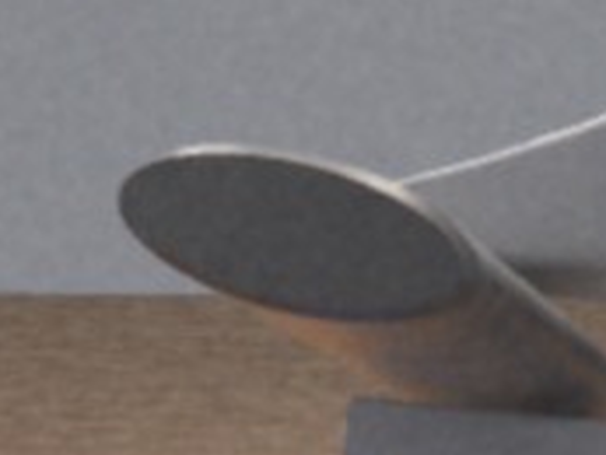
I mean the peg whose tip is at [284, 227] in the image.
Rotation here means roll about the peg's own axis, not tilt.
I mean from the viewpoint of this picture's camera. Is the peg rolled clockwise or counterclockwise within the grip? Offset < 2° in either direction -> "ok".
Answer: clockwise

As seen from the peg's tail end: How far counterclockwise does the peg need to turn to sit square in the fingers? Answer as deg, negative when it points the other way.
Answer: -10

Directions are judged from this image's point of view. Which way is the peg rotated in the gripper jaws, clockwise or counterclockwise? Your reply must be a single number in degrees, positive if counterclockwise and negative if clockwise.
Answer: -10

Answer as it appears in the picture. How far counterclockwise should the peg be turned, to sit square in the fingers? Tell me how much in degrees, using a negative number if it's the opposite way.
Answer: 10
